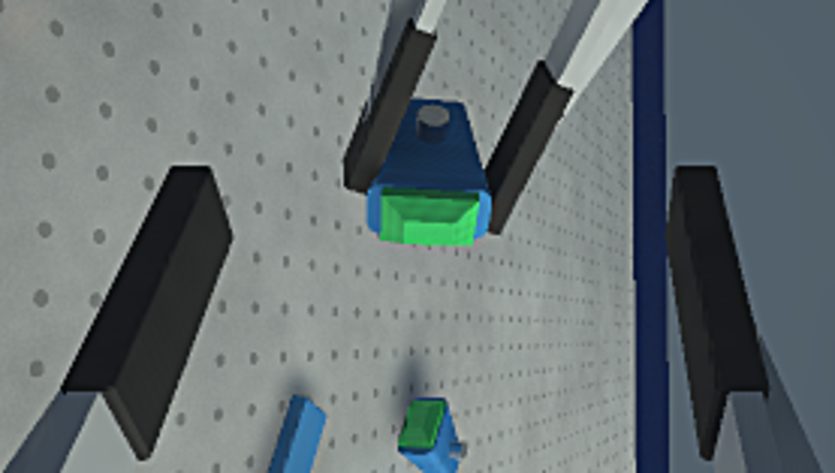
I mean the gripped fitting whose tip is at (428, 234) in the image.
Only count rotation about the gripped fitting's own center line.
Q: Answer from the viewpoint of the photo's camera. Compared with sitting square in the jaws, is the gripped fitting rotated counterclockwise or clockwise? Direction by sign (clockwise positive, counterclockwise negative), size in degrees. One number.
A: -20
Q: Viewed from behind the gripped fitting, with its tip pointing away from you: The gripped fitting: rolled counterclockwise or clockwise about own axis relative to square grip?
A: Clockwise
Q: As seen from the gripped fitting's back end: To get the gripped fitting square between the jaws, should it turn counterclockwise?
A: Yes
